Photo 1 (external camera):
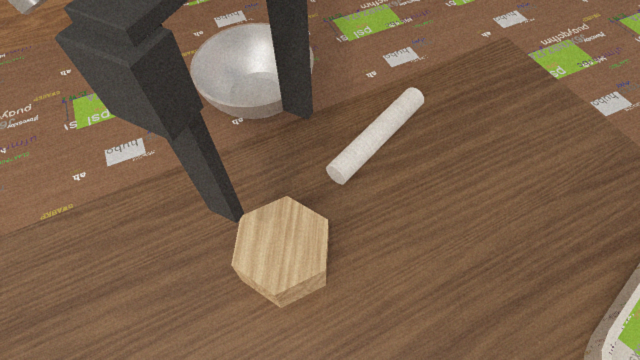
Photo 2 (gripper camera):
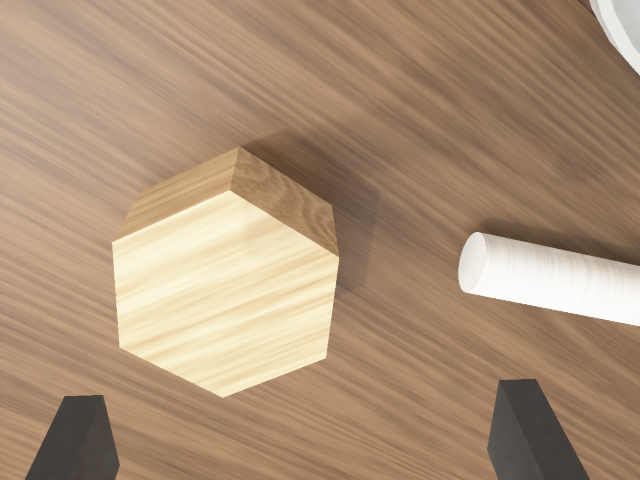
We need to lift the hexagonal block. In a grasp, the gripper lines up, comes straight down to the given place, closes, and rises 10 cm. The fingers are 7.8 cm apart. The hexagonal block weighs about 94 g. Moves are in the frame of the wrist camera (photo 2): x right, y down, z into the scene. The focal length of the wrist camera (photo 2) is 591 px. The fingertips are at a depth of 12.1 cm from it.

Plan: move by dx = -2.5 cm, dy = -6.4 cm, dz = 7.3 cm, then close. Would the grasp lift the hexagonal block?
No.

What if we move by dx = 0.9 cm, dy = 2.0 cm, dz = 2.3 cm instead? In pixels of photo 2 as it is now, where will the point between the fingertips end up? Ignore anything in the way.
(343, 477)

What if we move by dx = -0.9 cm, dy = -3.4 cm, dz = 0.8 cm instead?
(263, 255)
